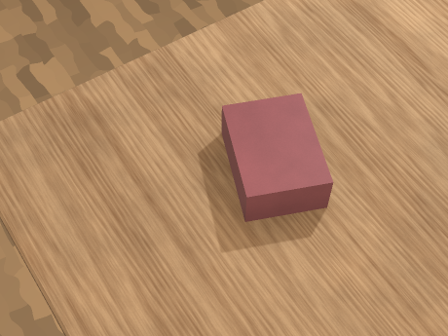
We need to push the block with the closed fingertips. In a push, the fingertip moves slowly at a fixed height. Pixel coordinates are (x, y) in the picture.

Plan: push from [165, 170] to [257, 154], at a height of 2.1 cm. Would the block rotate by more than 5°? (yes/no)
no

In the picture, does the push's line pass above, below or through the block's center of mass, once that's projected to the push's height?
Through it

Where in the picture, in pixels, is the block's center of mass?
[273, 156]
